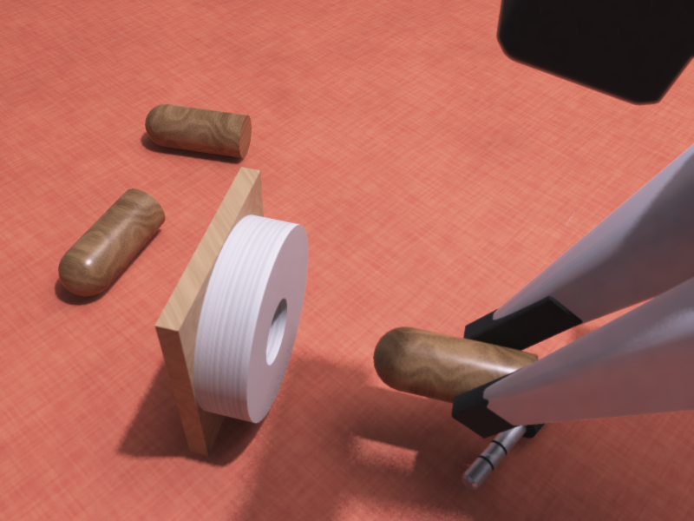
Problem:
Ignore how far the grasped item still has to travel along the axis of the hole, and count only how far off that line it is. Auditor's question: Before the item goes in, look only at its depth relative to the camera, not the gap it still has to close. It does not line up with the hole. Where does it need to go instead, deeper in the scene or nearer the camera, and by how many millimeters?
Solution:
Nearer the camera, 4 mm
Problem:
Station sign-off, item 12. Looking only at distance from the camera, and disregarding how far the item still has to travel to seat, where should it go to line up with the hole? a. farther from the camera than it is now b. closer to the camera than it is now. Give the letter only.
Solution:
b
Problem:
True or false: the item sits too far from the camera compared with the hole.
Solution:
True
